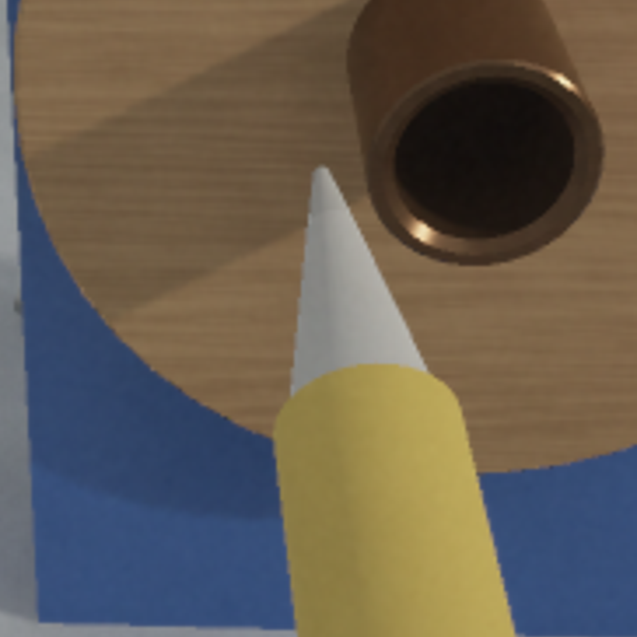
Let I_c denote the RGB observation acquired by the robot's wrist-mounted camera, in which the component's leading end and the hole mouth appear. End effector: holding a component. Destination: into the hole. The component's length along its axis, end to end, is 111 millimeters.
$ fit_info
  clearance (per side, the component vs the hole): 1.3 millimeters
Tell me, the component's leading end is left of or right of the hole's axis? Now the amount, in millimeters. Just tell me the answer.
Left, 15.6 mm
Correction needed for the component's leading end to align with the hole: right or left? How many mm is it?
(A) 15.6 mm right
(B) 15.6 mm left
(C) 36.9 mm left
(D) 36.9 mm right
A
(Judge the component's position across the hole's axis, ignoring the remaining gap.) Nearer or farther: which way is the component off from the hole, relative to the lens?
Nearer
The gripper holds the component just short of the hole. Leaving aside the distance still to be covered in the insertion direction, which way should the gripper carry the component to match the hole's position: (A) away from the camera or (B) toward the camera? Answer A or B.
A
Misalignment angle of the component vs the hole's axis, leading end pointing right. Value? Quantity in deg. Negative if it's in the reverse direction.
-1
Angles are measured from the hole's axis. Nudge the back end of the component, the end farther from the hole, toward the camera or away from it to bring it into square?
Toward the camera
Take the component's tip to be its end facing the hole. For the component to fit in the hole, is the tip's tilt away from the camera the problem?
No
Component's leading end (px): (321, 173)
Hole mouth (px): (485, 168)
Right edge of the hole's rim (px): (576, 148)
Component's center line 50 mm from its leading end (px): (395, 585)
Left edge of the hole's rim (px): (395, 188)
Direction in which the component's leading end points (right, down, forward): [-0.02, -0.67, 0.75]
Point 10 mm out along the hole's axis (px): (500, 219)
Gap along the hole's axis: 3.2 mm
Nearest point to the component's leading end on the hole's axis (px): (489, 184)
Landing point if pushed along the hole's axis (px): (319, 157)
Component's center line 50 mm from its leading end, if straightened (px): (364, 513)
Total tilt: 9°
